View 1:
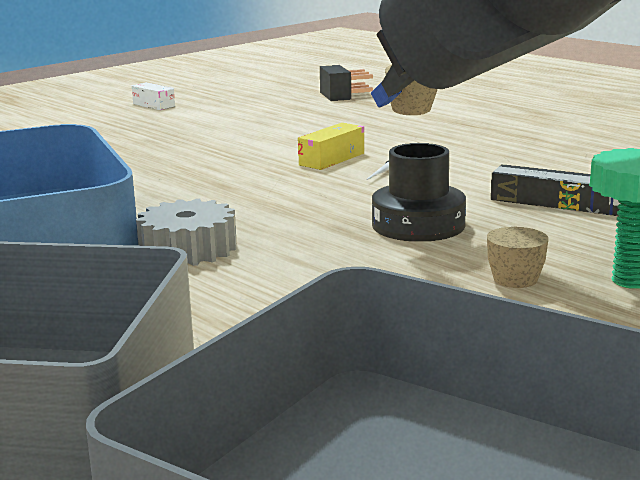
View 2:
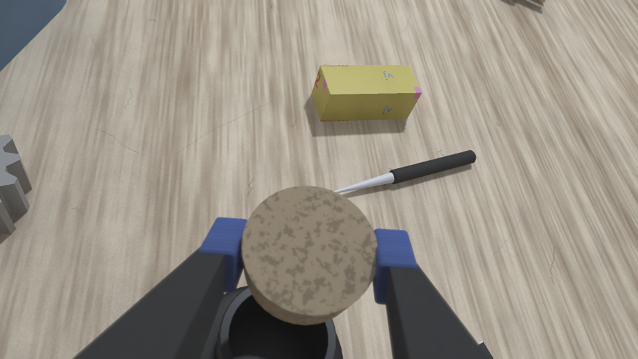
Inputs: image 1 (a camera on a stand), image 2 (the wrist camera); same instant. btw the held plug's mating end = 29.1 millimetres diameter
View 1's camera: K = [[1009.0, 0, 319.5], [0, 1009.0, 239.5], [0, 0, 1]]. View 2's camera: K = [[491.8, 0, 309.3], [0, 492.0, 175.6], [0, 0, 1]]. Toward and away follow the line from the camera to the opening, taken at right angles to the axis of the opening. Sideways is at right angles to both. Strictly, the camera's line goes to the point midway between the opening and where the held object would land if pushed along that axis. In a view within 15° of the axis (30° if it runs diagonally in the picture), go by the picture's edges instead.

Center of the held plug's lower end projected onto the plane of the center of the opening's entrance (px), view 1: [411, 147]
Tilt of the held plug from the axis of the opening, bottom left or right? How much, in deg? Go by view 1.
Left, 1 deg
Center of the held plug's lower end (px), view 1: [411, 108]
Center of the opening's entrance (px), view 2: [279, 335]
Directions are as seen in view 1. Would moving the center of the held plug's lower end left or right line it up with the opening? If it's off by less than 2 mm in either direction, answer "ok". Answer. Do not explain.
Right
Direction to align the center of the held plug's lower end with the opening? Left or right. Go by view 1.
Right
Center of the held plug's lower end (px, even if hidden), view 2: [297, 279]
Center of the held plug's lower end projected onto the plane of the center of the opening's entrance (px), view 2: [282, 310]
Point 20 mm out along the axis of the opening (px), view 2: [292, 311]
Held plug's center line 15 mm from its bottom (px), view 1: [412, 83]
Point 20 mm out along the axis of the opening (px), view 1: [419, 116]
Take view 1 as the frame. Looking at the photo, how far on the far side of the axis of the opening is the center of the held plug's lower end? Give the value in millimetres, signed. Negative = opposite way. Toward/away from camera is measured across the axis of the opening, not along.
5.9
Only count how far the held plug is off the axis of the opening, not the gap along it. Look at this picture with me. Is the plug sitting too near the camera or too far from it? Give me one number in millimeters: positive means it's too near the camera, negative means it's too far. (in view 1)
-5.9 mm
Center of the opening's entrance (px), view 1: [419, 150]
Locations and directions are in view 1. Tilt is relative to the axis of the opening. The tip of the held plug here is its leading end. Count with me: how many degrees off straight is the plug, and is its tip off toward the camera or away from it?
6 degrees, away from the camera.
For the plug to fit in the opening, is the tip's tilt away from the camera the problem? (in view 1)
Yes
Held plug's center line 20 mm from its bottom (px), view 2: [309, 251]
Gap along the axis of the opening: 23.1 mm
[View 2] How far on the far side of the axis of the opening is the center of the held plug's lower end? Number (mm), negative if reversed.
7.0
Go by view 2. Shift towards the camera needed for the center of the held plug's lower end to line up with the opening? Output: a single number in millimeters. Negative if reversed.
7.0
